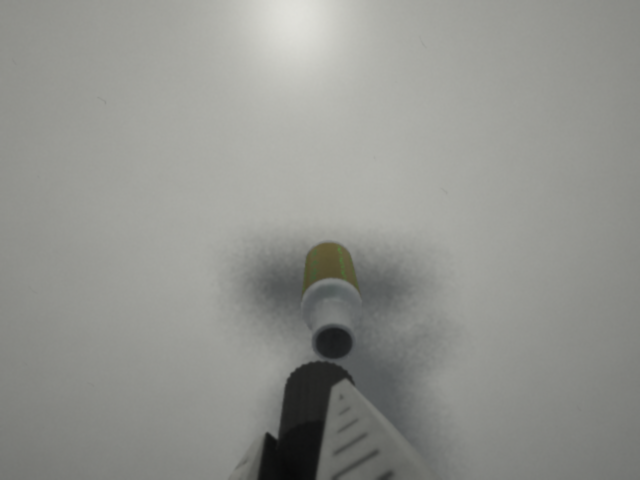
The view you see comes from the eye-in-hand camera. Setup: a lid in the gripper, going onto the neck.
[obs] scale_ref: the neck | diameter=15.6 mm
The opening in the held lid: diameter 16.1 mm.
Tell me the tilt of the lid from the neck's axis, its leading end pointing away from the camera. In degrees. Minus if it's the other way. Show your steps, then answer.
If it were straight, the lid would be seen about 43° from end-on
It's seen about 43° from end-on
Its tail end leans 43 - 43 = 0°
Answer: 0
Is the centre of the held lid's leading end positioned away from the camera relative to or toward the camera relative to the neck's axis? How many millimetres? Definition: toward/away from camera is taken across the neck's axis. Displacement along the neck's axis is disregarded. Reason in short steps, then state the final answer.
Leading end at (320, 389), neck at (334, 343)
Gap along the axis ≈ 17.6 mm
Pushed straight on, it lands at (320, 351)
Its miss has a component of 7.4 px away from the camera
Scale that way ≈ 2.45 px/mm
Offset = 7.4 / 2.45 = 3.0 mm
Answer: 3.0 mm away
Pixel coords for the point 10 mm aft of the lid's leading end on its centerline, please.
(320, 418)
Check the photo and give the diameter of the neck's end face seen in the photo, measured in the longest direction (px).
46
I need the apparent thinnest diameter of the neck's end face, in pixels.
38
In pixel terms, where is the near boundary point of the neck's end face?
(333, 323)
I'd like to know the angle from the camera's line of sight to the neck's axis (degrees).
36
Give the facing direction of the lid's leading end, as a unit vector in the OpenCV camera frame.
[0.00, -0.32, 0.95]
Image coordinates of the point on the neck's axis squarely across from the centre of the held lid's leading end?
(336, 381)
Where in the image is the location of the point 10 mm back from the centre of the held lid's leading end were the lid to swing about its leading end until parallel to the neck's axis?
(320, 418)
